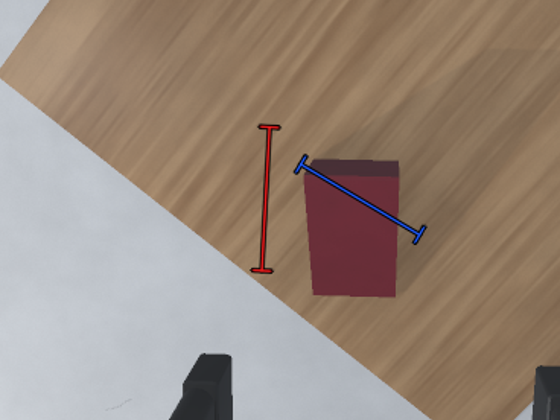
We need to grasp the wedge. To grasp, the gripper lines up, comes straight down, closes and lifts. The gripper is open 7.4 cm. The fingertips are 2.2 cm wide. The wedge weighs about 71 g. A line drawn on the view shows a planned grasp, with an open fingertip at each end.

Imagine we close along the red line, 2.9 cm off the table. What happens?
The fingers miss it, and close on air.
